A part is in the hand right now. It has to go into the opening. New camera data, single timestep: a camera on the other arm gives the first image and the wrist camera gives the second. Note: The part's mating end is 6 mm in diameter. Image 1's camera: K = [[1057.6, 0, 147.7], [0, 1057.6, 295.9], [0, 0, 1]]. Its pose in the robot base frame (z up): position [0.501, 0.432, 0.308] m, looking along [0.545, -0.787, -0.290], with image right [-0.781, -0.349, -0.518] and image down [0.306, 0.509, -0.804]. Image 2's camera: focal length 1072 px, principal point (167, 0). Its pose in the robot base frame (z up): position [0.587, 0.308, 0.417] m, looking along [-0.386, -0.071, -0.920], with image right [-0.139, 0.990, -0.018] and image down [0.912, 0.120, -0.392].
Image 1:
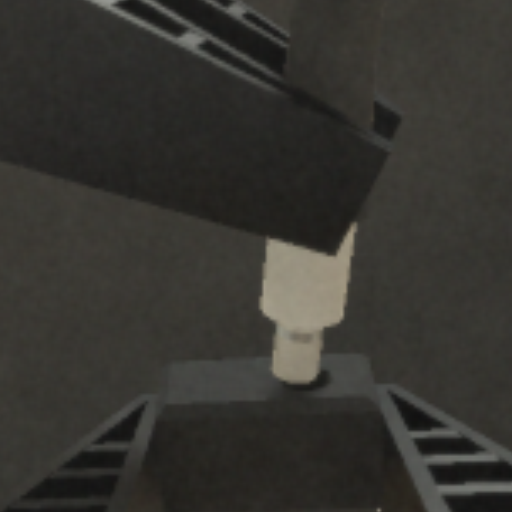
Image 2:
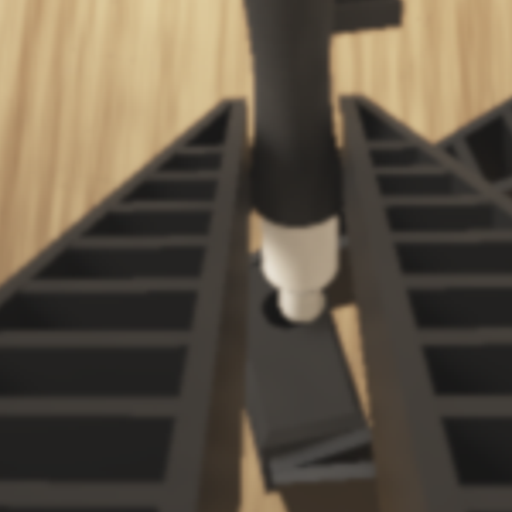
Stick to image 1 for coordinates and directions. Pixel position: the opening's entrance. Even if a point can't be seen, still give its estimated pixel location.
(305, 378)
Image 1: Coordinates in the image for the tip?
(294, 372)
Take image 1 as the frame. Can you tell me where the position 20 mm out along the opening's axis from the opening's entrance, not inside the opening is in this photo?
(300, 236)
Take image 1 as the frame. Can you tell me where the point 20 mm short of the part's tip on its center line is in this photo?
(311, 228)
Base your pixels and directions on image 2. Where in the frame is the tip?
(302, 306)
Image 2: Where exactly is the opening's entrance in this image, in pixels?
(284, 308)
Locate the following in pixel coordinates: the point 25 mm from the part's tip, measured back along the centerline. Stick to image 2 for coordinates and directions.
(296, 182)
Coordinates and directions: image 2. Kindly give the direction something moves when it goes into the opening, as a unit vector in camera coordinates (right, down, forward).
[0.10, 0.75, 0.66]
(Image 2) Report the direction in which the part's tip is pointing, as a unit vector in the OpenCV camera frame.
[0.10, 0.84, 0.54]
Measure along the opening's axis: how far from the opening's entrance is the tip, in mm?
2.1 mm
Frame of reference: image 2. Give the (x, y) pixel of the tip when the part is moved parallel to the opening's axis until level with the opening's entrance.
(302, 314)
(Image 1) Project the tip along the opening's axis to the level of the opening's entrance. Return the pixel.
(294, 386)
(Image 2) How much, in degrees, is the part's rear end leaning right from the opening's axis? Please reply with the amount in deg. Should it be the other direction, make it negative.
-0.4
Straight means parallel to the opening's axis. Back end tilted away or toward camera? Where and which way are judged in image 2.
away
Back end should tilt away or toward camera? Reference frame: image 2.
toward
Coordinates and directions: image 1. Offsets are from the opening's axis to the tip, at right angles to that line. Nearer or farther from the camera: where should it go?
farther
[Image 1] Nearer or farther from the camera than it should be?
nearer
